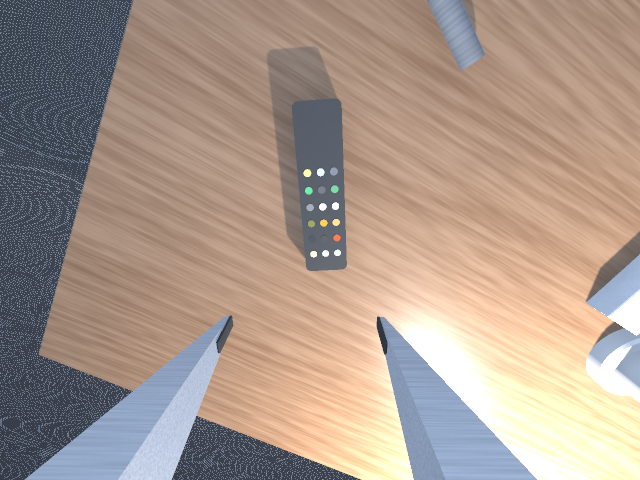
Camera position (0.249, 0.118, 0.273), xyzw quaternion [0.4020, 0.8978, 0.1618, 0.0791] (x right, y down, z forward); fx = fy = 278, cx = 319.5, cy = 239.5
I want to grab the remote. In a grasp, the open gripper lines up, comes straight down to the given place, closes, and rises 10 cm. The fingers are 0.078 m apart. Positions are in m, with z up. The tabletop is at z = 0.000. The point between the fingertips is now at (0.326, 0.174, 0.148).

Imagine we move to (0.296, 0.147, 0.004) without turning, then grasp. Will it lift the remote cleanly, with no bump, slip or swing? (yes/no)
yes
